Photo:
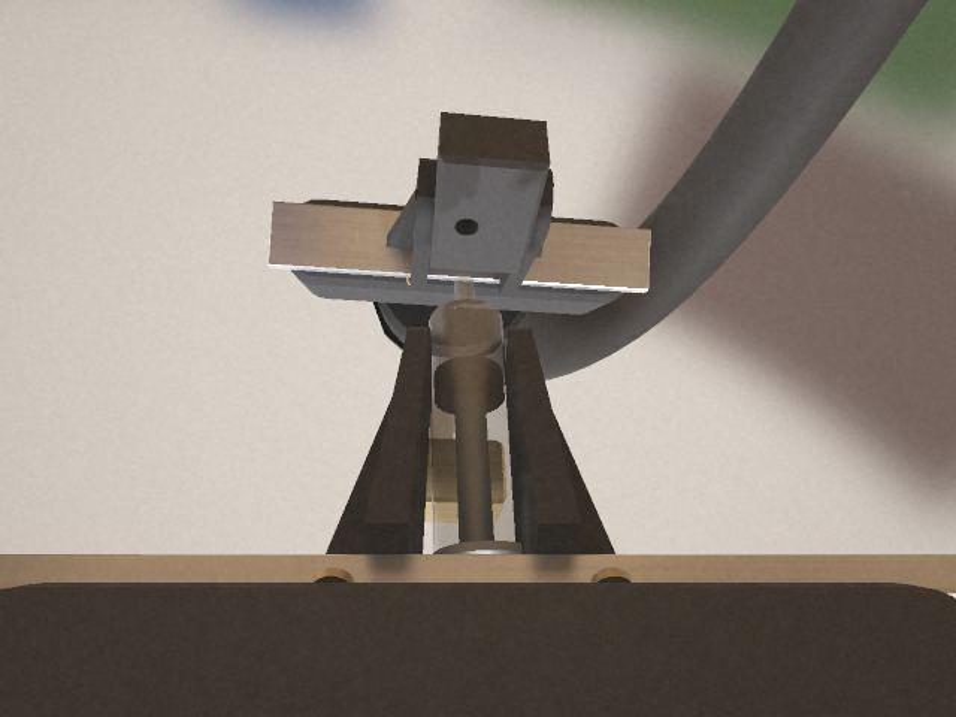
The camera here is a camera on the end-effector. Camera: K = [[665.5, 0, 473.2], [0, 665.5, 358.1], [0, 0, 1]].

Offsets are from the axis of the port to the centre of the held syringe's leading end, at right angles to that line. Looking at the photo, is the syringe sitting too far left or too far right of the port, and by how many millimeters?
Too far left, 0.6 mm
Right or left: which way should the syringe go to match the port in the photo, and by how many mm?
Right, 0.6 mm
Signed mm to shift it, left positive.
-0.6 mm
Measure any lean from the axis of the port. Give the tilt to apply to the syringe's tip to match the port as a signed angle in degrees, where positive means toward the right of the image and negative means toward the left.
+2°
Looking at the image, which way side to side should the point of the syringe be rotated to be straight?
Right
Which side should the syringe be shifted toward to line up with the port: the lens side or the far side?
the far side
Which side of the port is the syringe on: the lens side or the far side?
the lens side
